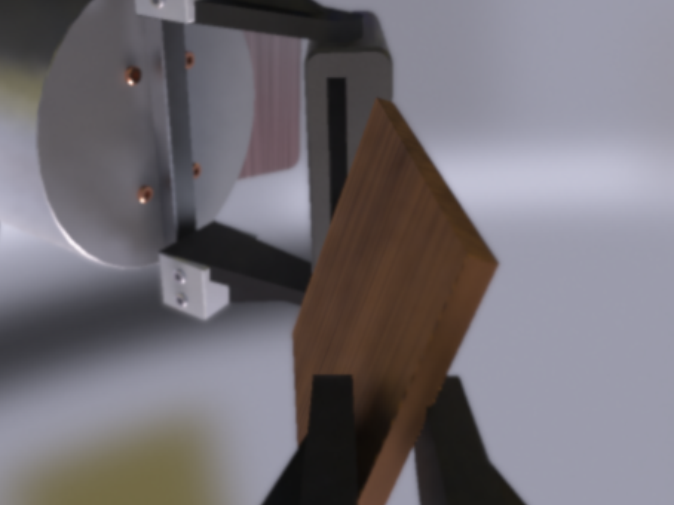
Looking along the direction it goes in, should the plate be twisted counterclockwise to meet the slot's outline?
Yes.
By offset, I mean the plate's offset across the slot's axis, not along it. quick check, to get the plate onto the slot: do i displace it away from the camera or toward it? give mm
away from the camera, 3.4 mm
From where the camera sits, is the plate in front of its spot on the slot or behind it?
in front
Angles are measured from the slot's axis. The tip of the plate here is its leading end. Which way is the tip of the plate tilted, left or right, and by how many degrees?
Left, 5 degrees
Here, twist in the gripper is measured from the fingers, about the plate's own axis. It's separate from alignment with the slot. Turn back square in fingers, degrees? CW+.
-19°
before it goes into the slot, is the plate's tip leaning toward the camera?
no
